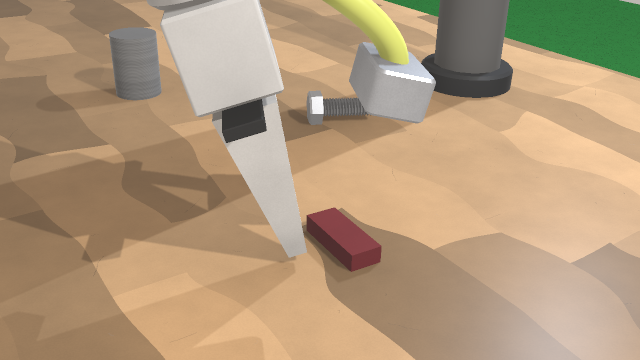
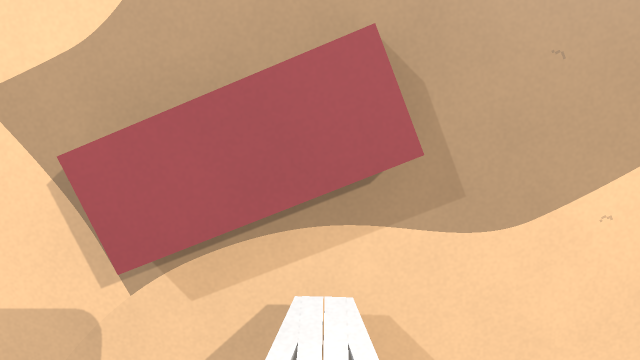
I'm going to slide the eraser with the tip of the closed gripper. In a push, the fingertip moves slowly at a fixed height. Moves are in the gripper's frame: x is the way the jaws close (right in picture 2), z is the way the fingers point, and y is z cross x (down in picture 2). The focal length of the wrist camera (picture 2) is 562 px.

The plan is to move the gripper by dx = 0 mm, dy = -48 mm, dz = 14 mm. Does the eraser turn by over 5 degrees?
Yes.
